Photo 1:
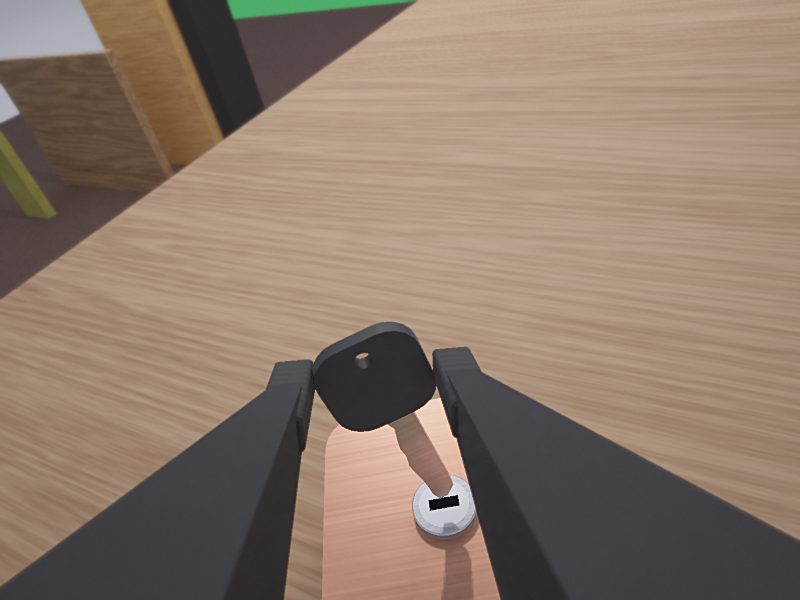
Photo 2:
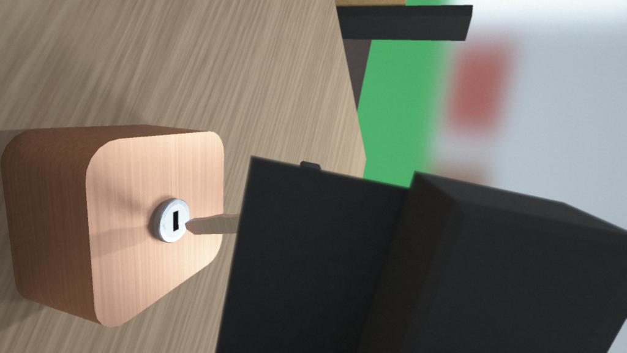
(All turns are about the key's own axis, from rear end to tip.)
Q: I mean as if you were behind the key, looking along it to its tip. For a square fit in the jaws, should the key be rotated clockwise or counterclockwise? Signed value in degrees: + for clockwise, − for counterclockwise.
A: 7.9

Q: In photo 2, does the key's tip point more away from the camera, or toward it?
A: Away

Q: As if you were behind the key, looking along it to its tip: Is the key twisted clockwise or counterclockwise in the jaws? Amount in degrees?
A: 7.9° counterclockwise

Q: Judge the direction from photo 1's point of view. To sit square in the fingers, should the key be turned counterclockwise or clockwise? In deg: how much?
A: 7.9° clockwise
